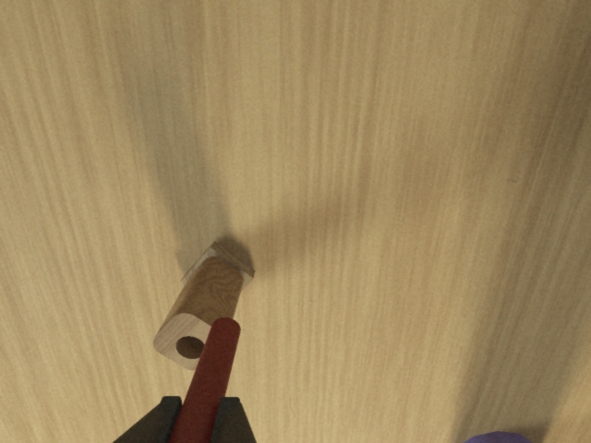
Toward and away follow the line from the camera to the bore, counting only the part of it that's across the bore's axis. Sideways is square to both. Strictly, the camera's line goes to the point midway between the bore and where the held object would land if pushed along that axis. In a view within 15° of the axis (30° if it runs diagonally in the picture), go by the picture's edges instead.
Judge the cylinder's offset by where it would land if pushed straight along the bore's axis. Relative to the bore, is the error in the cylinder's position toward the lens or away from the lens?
Toward the lens

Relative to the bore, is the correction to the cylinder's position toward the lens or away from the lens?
Away from the lens

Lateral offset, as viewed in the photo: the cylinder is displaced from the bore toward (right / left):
Right
